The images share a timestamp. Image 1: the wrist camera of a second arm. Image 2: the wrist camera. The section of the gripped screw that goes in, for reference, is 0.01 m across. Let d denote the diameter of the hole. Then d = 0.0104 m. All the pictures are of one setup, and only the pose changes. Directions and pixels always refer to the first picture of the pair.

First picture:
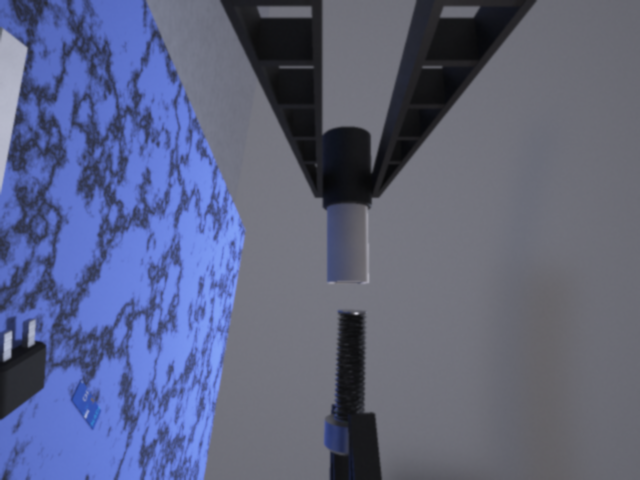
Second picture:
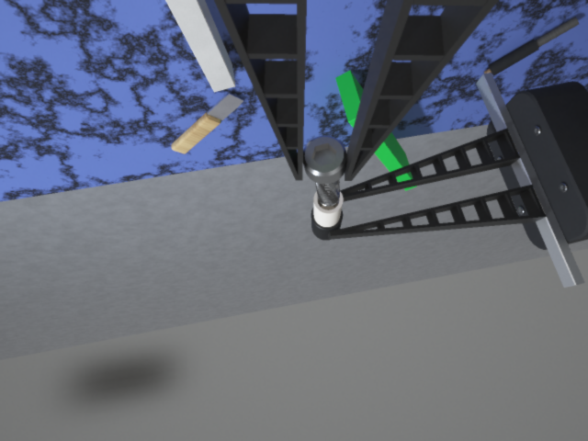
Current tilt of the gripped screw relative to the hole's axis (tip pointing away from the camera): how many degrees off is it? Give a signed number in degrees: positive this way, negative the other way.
-3.3
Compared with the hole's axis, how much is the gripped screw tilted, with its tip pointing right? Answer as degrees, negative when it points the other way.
2.3
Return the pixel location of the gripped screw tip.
(352, 310)
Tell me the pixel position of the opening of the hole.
(347, 282)

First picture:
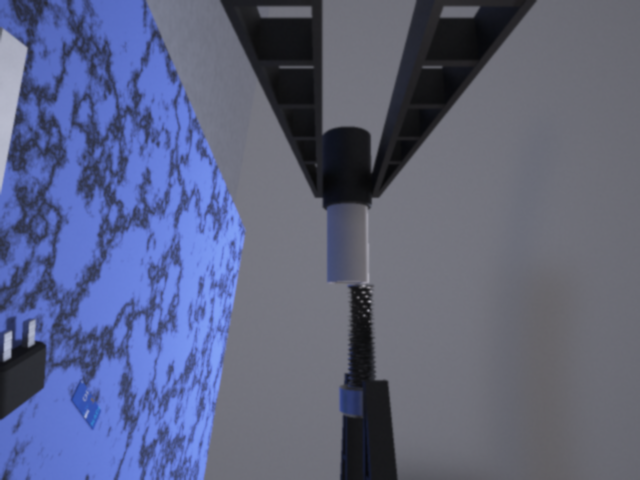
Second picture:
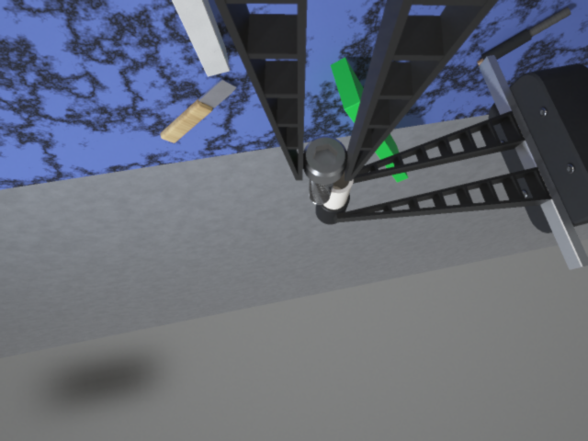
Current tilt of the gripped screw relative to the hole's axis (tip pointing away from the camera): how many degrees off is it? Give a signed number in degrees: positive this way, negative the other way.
0.0
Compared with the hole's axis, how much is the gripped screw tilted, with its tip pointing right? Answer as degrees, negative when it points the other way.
0.0
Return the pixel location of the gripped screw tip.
(360, 284)
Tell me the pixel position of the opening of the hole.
(347, 282)

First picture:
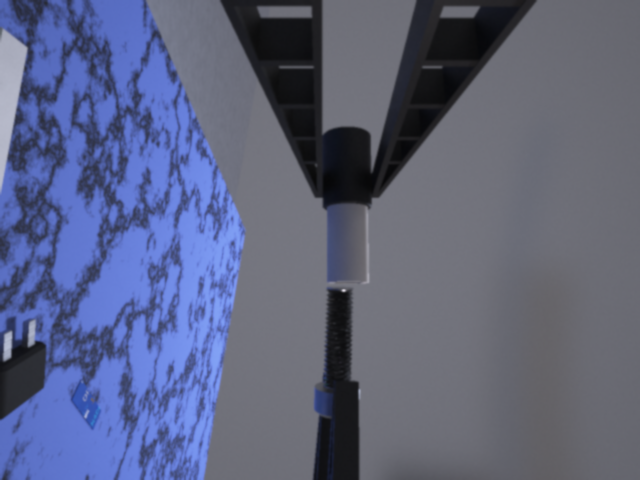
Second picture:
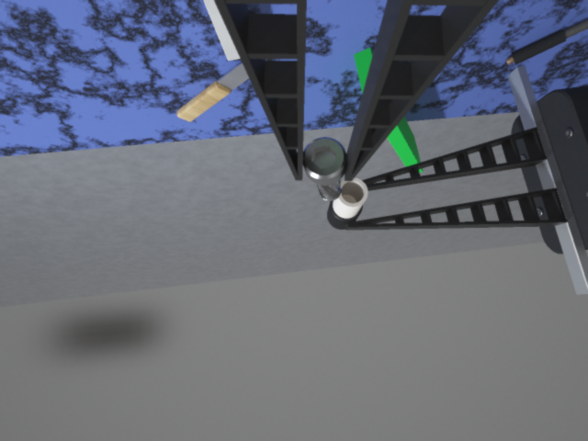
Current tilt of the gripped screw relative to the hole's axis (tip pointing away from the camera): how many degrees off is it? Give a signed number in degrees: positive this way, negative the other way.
-6.6
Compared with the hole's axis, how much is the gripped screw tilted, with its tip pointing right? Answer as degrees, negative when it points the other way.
2.2
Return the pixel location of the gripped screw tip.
(340, 287)
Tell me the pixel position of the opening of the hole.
(347, 282)

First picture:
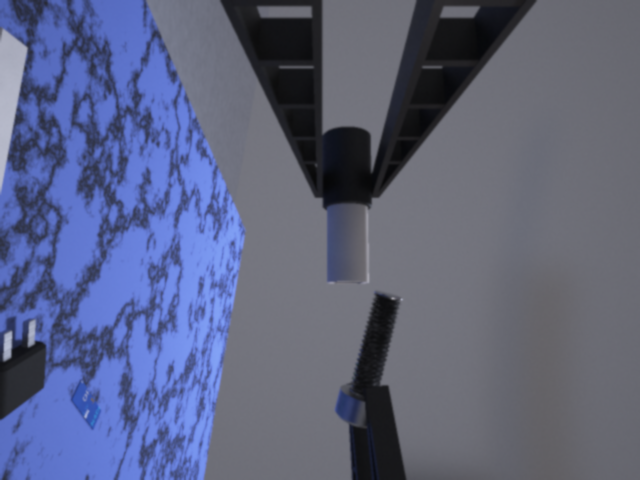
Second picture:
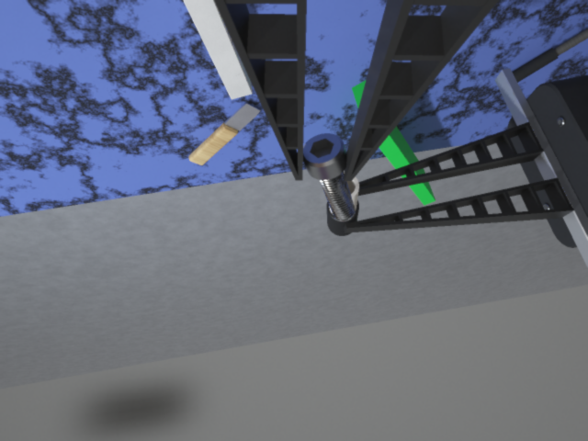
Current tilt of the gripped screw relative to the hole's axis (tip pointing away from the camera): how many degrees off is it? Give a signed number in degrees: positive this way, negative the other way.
-7.0
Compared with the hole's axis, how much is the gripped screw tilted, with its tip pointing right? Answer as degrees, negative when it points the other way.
15.3
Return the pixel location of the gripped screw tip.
(388, 294)
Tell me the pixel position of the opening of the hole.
(347, 282)
